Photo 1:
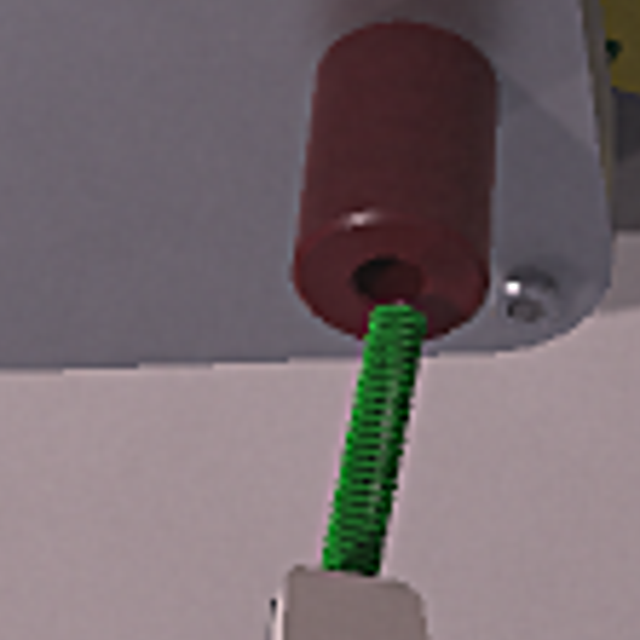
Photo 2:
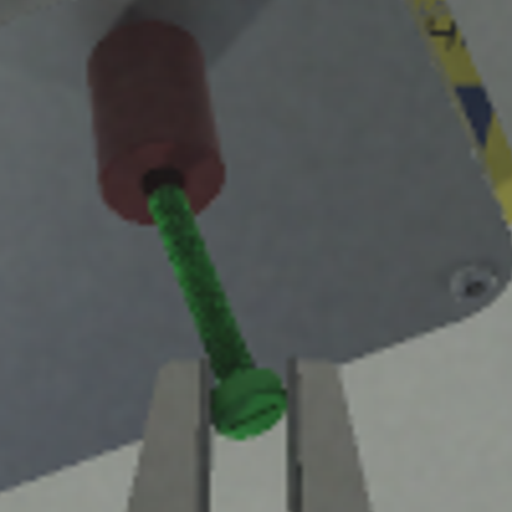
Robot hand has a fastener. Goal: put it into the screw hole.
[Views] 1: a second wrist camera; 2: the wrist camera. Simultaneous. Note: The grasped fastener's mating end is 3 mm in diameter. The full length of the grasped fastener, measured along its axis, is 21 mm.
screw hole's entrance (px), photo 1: (389, 284)
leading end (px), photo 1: (399, 318)
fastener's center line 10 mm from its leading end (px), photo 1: (364, 493)
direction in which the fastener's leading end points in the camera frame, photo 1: [0.19, -0.75, 0.63]
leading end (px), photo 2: (165, 197)
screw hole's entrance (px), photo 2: (163, 184)
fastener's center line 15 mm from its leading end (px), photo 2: (226, 348)
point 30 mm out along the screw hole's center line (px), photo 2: (210, 505)
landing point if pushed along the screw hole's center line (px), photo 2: (162, 178)
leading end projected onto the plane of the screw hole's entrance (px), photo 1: (402, 286)
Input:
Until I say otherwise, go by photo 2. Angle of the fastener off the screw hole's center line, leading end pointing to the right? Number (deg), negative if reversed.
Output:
-10.7
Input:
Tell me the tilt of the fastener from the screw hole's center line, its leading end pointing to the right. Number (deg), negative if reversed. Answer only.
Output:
-10.7
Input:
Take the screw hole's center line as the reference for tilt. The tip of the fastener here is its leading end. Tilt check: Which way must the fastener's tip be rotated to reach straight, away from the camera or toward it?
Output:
The tip must be rotated 4.9° away from the camera.
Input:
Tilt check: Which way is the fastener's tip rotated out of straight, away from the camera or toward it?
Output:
The tip is rotated 4.9° toward the camera.
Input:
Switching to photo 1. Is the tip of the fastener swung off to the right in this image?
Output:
Yes.
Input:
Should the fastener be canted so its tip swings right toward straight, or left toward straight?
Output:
Left
